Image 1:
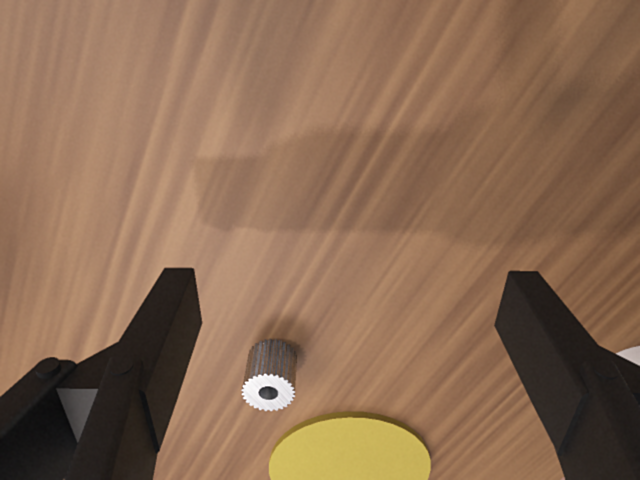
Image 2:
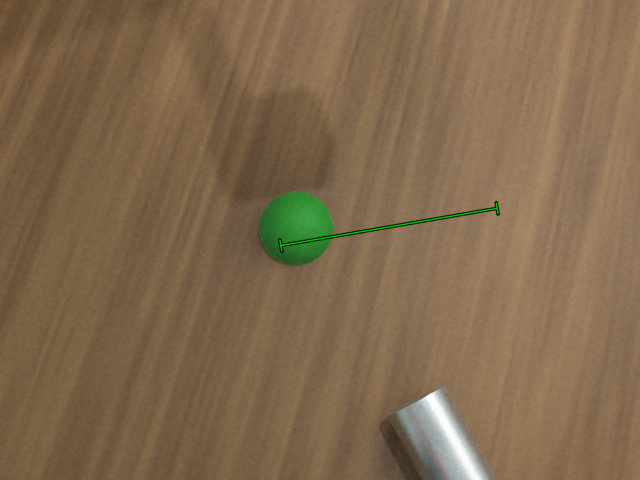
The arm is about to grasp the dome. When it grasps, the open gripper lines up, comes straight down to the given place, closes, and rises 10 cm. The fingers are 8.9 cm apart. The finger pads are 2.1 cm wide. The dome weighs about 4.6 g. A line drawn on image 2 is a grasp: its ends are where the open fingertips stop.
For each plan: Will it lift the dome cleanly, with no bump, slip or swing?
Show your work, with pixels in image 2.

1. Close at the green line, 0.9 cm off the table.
Open fingertips: [280, 245] and [497, 208]
Way in: a finger hits the dome at [276, 221].
Answer: No
